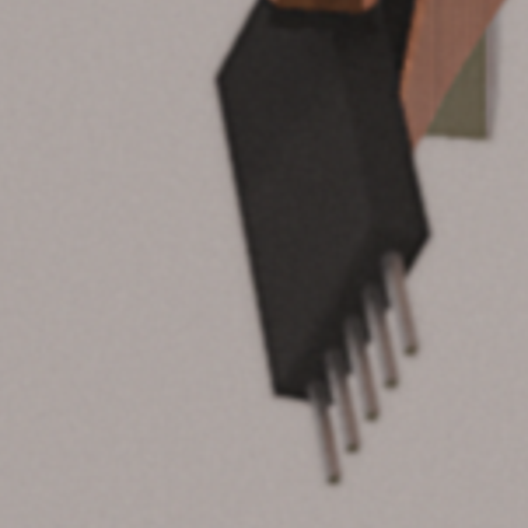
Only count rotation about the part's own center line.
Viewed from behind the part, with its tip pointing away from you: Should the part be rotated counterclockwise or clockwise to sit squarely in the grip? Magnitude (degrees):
24° clockwise
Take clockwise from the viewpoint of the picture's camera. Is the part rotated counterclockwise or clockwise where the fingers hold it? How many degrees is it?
24° clockwise
